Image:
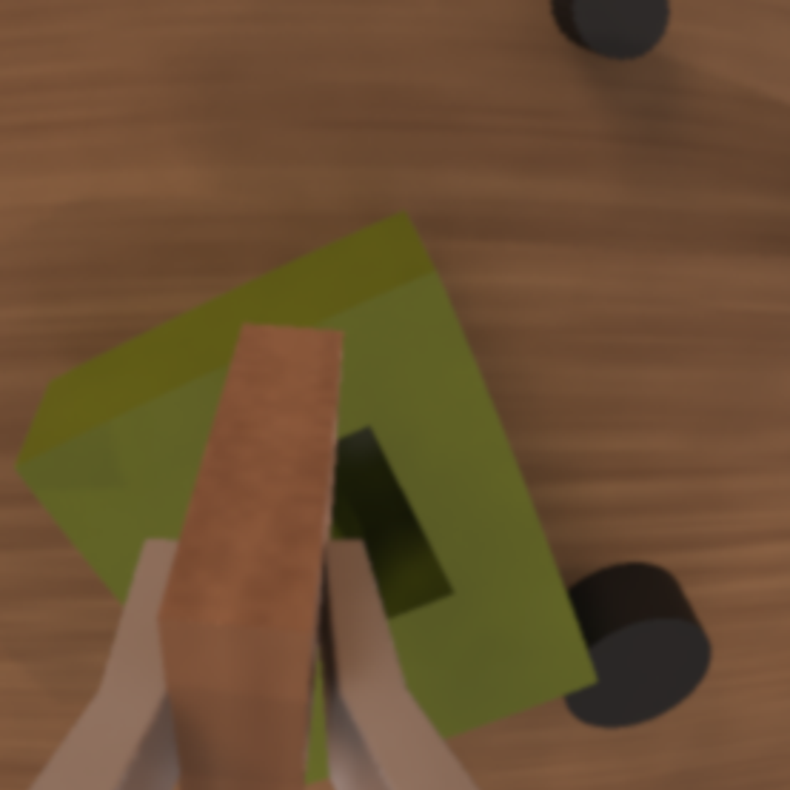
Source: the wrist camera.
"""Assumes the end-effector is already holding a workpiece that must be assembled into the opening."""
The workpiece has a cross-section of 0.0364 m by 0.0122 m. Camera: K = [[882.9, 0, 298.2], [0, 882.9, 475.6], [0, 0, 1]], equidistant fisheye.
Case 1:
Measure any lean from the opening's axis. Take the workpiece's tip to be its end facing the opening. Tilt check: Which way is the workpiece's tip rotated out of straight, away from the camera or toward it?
The tip is rotated 3° toward the camera.

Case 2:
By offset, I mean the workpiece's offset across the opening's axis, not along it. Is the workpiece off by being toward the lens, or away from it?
Toward the lens, 29 mm.

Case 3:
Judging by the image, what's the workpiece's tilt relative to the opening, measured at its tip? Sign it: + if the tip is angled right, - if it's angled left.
8°

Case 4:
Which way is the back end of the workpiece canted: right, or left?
It's canted left.

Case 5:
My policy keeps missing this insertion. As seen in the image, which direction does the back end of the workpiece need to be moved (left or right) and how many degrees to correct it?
Right, 8 degrees

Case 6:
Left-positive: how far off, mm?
11 mm

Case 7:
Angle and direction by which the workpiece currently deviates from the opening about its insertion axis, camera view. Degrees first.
28° clockwise
